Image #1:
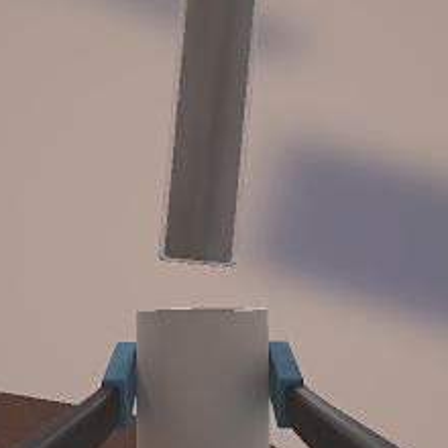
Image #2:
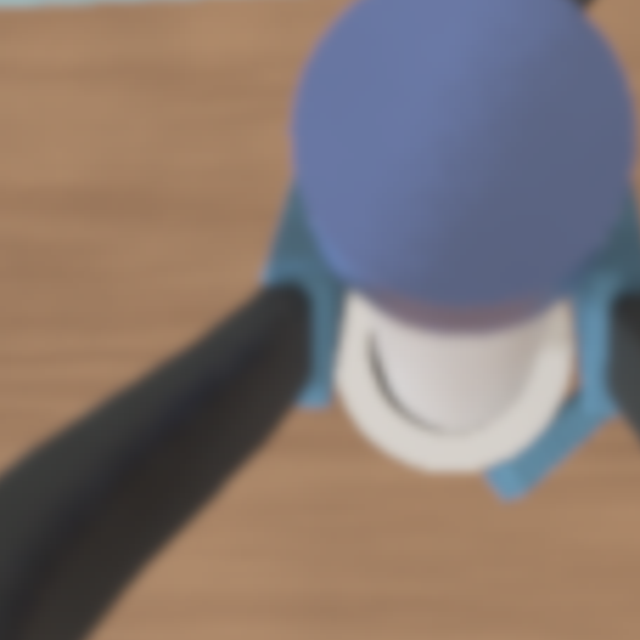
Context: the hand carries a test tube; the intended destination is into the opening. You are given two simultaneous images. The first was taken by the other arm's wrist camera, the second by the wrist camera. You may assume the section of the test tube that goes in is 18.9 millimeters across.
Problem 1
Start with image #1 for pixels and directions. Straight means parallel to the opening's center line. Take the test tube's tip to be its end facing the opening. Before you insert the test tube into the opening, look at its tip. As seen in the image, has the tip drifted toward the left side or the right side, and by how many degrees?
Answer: The left side, 6 degrees
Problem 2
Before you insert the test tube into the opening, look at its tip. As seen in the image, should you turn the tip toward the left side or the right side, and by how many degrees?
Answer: The right side, 6 degrees
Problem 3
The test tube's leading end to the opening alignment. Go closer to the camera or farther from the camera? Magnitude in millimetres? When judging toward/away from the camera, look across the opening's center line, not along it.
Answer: 0.0 mm
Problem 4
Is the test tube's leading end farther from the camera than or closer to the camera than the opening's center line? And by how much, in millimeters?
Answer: 0.0 mm
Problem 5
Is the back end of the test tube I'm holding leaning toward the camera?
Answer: Yes.
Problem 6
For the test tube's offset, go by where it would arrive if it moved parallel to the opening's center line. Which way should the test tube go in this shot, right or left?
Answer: It should go right.
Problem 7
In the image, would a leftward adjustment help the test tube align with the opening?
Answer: No
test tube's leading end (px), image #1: (197, 263)
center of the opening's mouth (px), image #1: (202, 309)
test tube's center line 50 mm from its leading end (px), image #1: (215, 54)
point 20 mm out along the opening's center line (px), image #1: (201, 225)
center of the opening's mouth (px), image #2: (452, 345)
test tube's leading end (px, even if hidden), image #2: (459, 351)
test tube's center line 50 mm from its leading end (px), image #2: (460, 289)
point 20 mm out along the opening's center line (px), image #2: (454, 344)
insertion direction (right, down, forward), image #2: [-0.02, 0.25, 0.97]
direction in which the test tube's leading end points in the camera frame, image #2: [0.00, 0.36, 0.93]
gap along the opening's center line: 10.9 mm
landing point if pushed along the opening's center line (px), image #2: (457, 352)
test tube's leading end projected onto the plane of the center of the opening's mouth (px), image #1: (197, 309)
